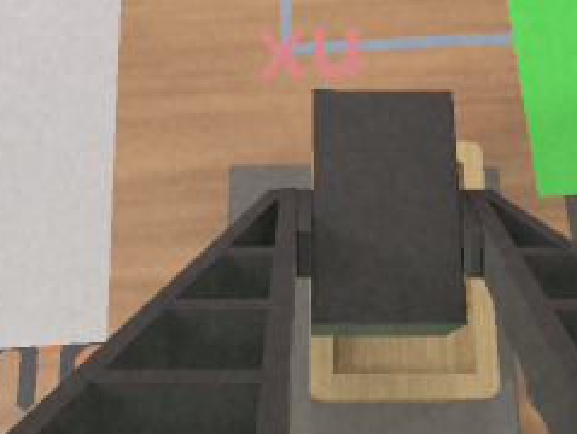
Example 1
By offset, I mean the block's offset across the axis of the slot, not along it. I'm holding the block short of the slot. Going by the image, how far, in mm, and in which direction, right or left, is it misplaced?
6.0 mm, left
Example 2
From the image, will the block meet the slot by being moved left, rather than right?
No
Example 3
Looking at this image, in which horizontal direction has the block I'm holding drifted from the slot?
To the left.
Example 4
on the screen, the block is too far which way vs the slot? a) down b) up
b
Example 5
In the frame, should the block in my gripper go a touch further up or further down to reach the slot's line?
down
